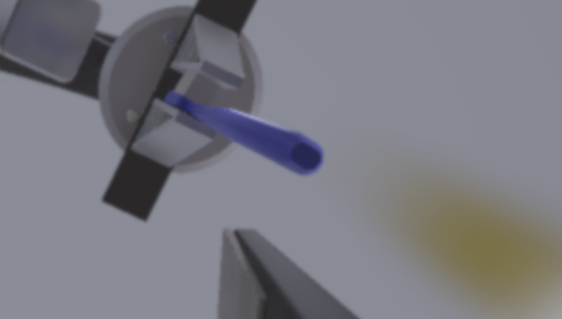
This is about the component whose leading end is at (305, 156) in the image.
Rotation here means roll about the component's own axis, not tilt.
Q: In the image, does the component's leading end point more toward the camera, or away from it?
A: toward
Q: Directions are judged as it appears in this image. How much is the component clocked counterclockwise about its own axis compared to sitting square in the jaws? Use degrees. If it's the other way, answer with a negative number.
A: -6
